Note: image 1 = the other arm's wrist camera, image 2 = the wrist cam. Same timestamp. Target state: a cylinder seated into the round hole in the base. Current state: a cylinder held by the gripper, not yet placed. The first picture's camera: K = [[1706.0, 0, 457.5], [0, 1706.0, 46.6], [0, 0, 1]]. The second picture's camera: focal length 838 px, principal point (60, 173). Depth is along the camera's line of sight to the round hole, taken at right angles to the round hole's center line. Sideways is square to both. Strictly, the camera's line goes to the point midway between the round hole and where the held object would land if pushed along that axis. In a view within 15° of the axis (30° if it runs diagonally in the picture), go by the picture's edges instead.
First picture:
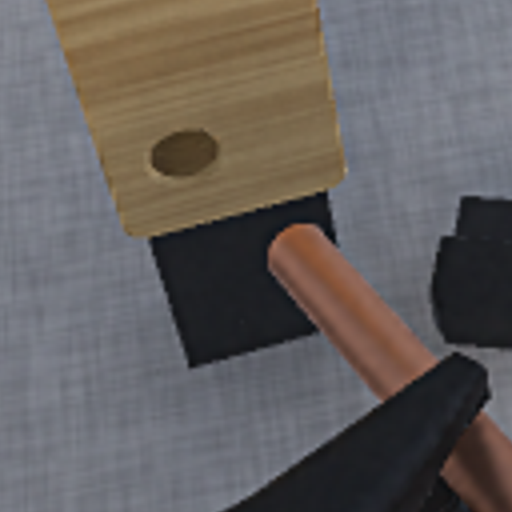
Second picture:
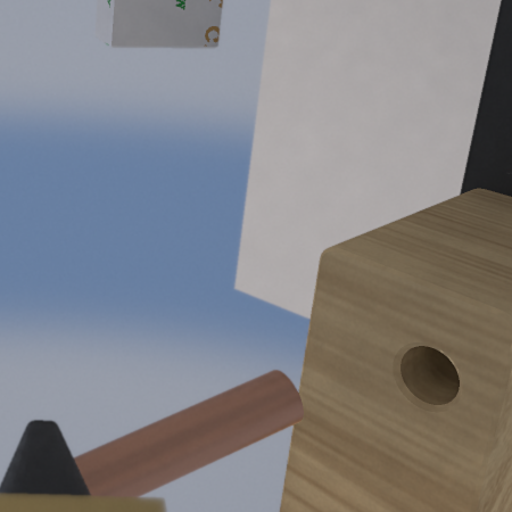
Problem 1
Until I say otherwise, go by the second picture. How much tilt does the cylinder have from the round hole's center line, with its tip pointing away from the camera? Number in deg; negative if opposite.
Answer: -20
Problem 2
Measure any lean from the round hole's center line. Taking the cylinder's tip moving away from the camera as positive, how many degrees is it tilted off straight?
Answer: -20°
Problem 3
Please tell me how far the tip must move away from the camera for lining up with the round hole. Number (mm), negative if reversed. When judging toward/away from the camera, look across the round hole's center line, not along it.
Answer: -7.9
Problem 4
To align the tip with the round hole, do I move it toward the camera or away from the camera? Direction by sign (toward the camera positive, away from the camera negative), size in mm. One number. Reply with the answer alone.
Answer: 7.9
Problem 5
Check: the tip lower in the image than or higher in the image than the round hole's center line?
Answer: Higher
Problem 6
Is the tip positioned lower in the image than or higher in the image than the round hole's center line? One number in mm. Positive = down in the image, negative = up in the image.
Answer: -8.6
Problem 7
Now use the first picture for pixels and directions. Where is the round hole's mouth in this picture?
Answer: (185, 158)
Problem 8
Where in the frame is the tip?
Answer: (296, 251)
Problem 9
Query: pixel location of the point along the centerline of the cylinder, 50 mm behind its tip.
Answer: (487, 471)
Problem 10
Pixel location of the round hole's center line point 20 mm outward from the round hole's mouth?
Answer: (210, 263)
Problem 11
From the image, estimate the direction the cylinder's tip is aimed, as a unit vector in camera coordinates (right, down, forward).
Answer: [-0.52, -0.42, 0.75]
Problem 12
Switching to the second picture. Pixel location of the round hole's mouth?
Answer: (426, 377)
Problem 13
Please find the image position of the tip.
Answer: (285, 395)
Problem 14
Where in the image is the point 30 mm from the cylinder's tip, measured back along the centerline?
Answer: (120, 470)
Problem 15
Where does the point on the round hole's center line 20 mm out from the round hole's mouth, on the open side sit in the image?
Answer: (361, 419)
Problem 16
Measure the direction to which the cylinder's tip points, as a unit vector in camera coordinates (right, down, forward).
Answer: [0.90, -0.29, 0.32]
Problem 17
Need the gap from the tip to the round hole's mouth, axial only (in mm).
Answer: 22.7 mm
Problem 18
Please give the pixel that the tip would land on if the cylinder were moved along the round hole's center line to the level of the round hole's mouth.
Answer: (362, 352)
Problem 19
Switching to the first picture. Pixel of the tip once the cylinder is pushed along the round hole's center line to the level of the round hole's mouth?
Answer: (262, 133)
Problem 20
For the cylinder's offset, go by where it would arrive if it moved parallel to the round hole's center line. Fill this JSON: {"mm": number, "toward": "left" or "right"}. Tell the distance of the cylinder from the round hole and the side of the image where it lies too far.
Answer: {"mm": 11.7, "toward": "right"}
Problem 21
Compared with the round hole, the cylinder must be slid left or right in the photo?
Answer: Left
